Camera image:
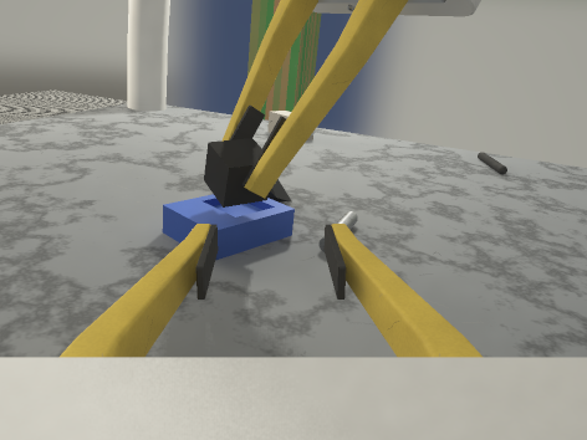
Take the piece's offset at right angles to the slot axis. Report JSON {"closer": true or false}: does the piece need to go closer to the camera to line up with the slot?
{"closer": false}

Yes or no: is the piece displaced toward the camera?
Yes

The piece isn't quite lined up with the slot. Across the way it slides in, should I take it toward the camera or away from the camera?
away

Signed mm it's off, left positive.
2.3 mm

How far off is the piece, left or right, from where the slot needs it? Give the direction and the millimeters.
2.3 mm left

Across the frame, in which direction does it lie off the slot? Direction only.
left

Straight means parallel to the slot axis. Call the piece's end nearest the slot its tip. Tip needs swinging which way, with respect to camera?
Toward the camera.

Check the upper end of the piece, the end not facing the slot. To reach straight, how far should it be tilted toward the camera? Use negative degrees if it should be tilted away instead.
-15°

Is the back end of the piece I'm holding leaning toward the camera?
Yes.

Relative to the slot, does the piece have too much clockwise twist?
Yes.

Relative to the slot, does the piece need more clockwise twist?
No.

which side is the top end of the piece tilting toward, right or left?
right

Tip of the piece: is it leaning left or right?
Left.
